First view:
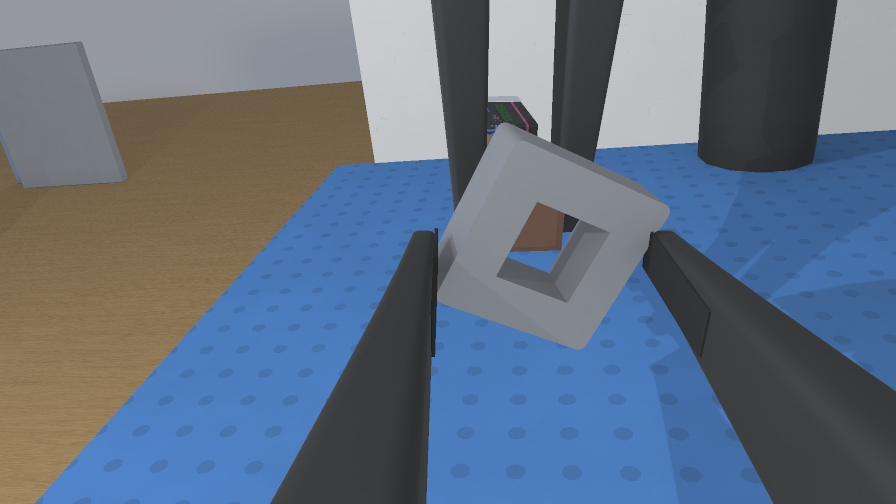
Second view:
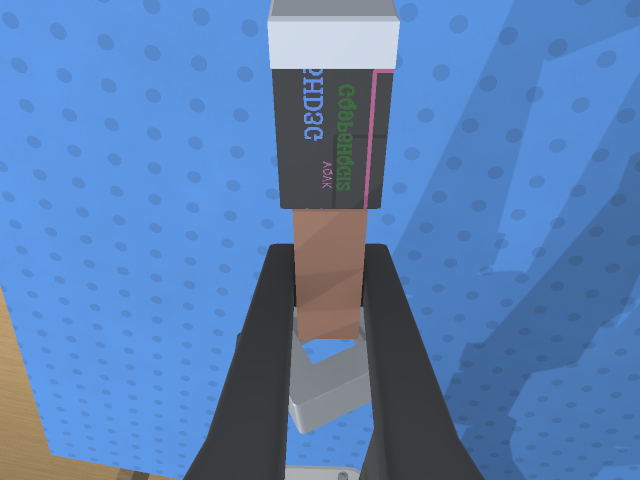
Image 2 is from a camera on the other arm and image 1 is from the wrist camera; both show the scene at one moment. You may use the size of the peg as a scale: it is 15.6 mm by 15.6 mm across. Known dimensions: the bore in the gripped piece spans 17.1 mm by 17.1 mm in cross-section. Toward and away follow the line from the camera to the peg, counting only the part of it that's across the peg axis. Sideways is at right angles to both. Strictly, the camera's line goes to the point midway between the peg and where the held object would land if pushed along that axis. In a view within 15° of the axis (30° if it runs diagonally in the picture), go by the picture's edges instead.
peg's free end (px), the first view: x=531, y=223
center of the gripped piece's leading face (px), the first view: x=534, y=227
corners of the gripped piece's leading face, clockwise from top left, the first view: x=500, y=119, x=643, y=185, x=562, y=318, x=424, y=269
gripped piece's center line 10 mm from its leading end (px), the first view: x=547, y=247
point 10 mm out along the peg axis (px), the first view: x=540, y=242
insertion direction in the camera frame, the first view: [-0.06, -0.43, 0.90]
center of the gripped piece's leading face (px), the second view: x=327, y=329
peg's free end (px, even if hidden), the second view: x=327, y=320
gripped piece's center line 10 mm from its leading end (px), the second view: x=330, y=350
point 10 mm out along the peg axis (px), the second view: x=327, y=343
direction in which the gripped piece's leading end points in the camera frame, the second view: [-0.09, -0.74, -0.67]
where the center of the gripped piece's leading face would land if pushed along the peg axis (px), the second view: x=327, y=321
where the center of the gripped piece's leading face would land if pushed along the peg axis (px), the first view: x=531, y=221

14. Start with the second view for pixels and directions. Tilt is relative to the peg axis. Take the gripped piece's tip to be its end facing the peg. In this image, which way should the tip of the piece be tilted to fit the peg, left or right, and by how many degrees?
Right, 5 degrees

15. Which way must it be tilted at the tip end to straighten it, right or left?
right

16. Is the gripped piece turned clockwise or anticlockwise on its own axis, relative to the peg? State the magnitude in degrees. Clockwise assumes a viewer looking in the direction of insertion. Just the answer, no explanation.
clockwise, 26°

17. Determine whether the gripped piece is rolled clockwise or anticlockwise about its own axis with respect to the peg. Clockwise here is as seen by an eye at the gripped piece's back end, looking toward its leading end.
clockwise

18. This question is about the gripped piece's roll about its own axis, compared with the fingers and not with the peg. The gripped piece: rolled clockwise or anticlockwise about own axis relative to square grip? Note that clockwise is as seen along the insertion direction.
clockwise

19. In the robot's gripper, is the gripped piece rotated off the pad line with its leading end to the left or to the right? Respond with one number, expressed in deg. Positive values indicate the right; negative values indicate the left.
-9

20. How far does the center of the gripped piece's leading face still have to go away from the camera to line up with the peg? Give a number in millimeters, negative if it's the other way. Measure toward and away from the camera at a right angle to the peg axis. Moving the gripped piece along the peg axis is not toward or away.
0
